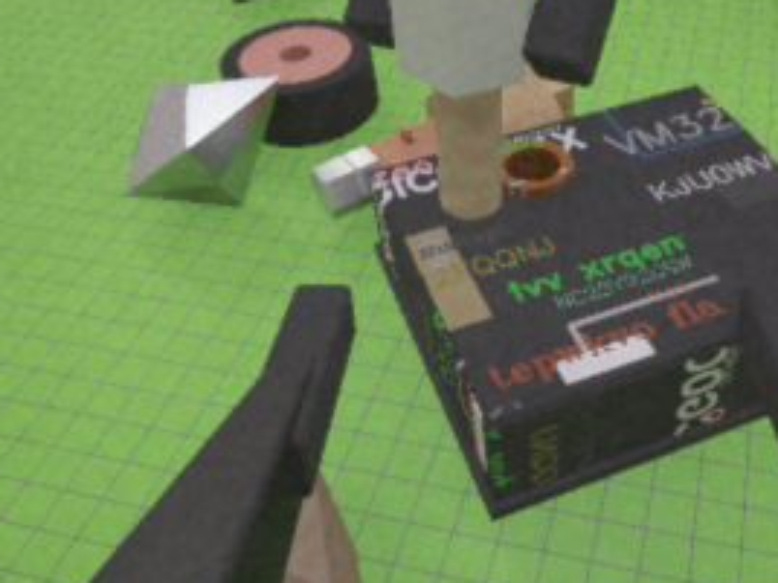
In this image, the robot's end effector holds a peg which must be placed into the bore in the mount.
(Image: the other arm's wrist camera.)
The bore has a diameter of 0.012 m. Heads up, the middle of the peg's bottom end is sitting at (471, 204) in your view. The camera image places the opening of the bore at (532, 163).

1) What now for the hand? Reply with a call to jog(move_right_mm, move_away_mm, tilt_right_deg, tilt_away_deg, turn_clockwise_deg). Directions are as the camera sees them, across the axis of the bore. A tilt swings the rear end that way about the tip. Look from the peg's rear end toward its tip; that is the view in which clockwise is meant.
jog(12.1, 27.9, -3, 2, 0)
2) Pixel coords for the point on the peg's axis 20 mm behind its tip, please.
(468, 107)
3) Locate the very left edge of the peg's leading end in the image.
(448, 205)
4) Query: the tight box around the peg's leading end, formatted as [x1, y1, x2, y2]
[448, 190, 493, 219]
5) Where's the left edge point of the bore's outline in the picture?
(503, 164)
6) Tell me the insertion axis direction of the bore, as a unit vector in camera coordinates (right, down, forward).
[0.04, 0.70, 0.71]
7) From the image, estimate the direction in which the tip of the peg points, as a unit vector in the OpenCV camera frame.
[-0.01, 0.69, 0.73]
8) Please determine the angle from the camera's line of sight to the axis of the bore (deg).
54
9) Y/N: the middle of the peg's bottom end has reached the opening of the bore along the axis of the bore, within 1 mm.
no
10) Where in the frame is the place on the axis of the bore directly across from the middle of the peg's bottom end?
(531, 112)
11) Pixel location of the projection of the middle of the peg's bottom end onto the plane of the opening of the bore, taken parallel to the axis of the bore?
(476, 256)
